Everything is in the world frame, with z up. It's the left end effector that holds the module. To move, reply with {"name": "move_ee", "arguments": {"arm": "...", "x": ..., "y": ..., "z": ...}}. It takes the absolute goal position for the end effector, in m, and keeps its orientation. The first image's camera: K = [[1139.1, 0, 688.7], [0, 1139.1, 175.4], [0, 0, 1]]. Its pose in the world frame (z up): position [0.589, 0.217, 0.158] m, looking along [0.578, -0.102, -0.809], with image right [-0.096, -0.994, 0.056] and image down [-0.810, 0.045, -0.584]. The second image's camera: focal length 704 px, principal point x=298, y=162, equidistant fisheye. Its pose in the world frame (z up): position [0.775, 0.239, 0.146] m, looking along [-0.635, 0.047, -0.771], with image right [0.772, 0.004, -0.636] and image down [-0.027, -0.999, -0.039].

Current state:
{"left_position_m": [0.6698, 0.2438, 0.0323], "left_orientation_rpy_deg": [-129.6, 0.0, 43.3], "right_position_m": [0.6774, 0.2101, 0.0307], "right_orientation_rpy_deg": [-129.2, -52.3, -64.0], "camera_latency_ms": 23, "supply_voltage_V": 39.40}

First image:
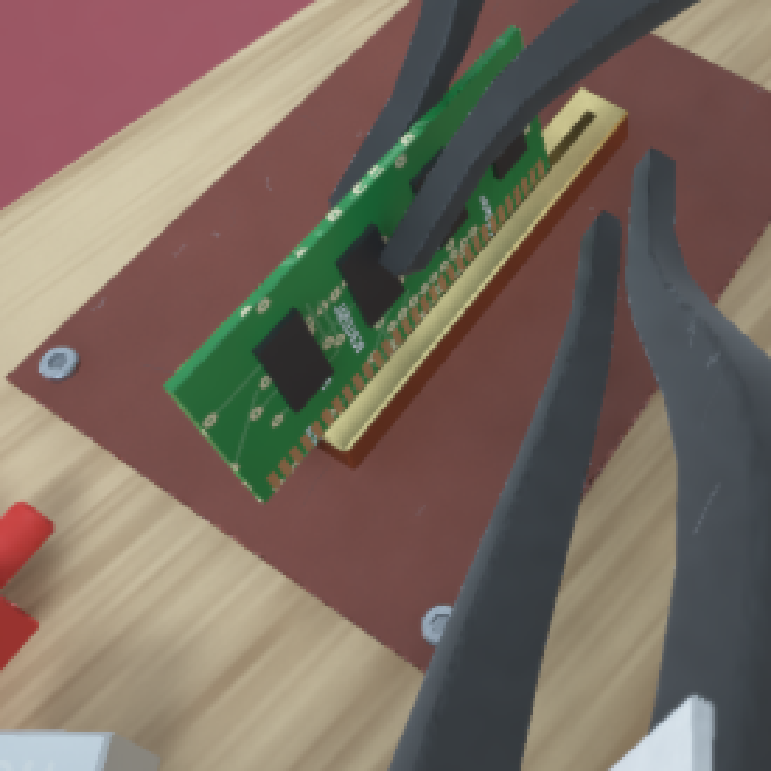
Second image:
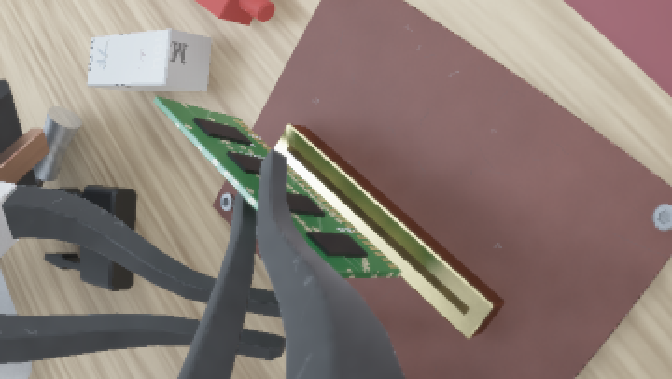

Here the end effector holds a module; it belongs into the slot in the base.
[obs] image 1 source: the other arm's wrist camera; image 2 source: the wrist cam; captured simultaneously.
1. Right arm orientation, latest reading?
[-129.2, -52.3, -64.0]
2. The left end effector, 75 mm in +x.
{"name": "move_ee", "arguments": {"arm": "left", "x": 0.7448, "y": 0.2438, "z": 0.0323}}
